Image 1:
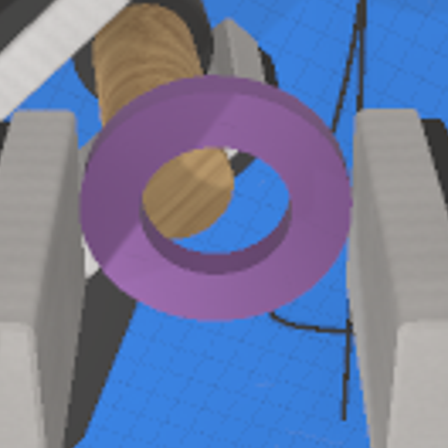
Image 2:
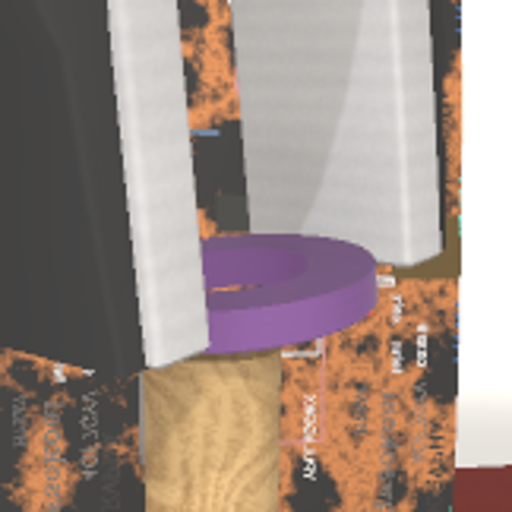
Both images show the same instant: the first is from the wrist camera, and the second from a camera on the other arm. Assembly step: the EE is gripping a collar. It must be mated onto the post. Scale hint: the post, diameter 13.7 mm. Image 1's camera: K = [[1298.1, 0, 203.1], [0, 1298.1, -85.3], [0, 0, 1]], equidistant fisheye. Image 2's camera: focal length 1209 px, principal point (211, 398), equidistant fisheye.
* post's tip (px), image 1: (172, 188)
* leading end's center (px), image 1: (215, 192)
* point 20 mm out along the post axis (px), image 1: (194, 292)
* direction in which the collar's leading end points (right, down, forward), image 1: [0.01, -0.33, 0.94]
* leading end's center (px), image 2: (235, 307)
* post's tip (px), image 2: (211, 346)
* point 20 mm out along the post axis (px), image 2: (211, 143)
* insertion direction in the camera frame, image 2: [0.00, 0.97, 0.26]
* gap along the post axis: 3.2 mm
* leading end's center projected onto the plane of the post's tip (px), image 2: (235, 338)
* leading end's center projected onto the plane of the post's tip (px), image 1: (211, 178)
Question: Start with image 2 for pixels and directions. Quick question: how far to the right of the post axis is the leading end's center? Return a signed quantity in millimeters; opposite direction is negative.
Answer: 2.4
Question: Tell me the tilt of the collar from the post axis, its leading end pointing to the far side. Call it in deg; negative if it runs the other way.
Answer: 6
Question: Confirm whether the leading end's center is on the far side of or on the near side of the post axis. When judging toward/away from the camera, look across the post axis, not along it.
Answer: far side
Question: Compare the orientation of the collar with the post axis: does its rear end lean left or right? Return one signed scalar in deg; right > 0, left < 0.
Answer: -5
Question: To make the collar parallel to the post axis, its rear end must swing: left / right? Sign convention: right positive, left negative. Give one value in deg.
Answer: 5
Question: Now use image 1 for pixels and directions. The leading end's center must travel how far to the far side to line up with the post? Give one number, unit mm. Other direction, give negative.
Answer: 0.1
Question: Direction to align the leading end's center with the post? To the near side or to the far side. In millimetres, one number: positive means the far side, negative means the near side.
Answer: 0.1
